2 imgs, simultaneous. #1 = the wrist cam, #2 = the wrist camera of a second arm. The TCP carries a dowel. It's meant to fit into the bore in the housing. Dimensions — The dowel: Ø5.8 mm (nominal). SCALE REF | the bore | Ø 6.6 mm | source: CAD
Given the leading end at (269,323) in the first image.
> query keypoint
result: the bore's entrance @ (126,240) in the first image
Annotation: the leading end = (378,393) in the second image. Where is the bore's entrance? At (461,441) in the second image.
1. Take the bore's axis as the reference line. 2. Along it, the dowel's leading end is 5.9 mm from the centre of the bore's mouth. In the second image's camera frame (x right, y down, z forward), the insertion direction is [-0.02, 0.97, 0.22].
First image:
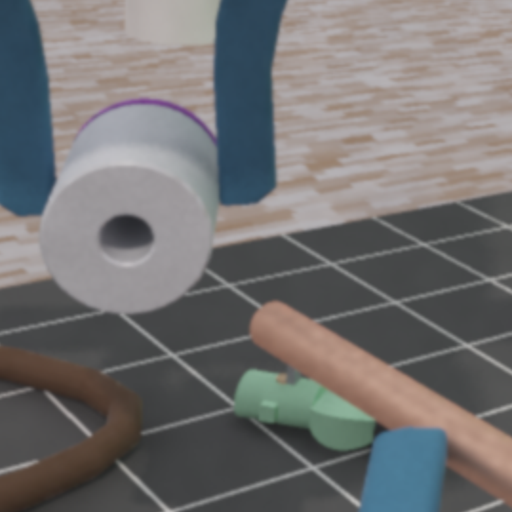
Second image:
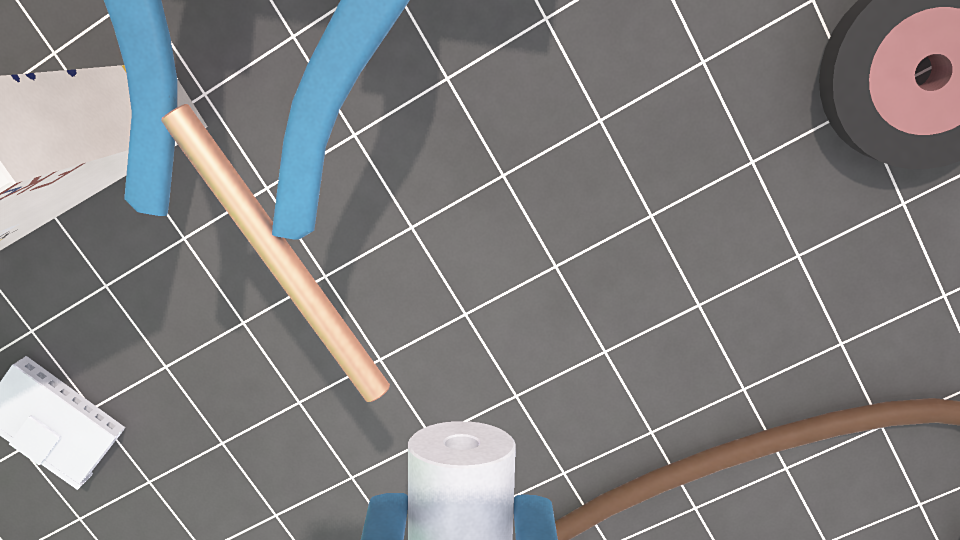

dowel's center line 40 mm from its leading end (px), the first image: (471,447)
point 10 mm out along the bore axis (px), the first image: (116,276)
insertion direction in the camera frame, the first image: [-0.16, -0.29, 0.94]
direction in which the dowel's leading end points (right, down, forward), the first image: [-0.68, -0.18, 0.71]
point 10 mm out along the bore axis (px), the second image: (462,393)
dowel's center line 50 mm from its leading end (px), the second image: (229,188)
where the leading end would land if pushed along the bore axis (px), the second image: (378,420)
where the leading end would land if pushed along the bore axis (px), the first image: (270,301)
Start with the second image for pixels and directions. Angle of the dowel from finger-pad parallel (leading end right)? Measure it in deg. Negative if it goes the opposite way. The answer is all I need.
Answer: 42
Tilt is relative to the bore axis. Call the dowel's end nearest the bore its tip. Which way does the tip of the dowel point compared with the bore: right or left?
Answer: Right
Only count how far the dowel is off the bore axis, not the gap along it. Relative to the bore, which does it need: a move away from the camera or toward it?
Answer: toward
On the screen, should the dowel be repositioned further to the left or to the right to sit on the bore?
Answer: It should be repositioned further to the right.
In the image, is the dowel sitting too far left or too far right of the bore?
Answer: Left
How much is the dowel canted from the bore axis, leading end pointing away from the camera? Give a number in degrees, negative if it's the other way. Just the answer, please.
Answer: 1
